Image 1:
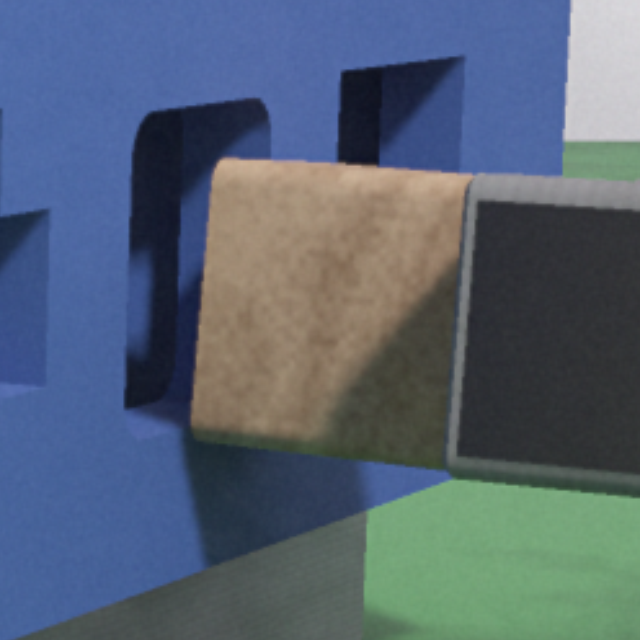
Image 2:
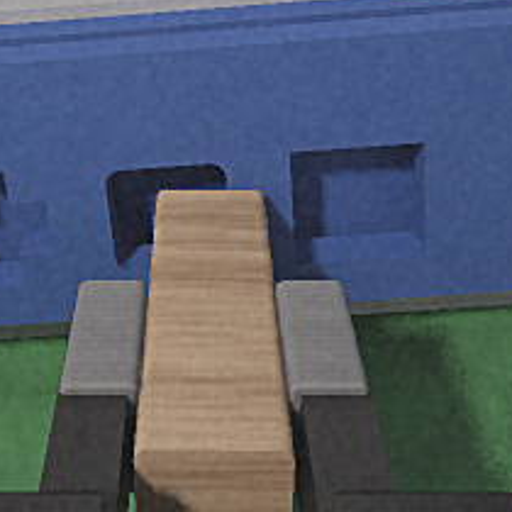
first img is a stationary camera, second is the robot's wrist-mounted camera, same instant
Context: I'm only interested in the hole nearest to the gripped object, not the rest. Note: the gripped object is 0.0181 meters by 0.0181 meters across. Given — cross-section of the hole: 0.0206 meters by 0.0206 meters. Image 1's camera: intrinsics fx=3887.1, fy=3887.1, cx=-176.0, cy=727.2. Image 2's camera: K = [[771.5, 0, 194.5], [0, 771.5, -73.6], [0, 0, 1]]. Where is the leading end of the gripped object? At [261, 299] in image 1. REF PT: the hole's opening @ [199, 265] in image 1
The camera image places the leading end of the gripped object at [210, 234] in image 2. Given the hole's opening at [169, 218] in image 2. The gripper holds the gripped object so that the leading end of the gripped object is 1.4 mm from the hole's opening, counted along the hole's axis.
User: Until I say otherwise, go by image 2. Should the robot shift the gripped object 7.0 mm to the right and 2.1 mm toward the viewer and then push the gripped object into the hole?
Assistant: Not yet. That move goes the wrong way. Roll the gripped object 4.9° anticlockwise, as seen from its back end. Move the gripped object 7.0 mm to the left and 2.1 mm toward the viewer. Then slide it straight in.
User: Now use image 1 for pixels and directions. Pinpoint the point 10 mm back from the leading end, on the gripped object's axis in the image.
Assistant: [402, 313]
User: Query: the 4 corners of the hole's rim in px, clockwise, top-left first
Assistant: [132, 113], [272, 94], [261, 405], [122, 445]
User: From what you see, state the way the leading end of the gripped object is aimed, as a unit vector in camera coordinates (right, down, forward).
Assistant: [-0.85, -0.15, 0.50]
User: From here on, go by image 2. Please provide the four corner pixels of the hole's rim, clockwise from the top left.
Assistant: [103, 171], [225, 162], [233, 263], [117, 272]
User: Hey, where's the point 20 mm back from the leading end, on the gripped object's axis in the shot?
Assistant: [211, 327]
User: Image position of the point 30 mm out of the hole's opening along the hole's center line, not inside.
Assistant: [162, 363]
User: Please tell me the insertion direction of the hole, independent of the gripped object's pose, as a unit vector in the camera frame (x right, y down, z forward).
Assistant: [0.00, -0.29, 0.96]
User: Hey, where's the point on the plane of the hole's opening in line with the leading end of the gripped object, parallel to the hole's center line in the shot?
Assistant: [210, 229]
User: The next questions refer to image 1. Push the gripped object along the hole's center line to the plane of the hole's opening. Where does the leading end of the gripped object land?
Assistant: [242, 297]
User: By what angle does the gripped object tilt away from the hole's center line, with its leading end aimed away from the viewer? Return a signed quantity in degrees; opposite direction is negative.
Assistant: +0.6
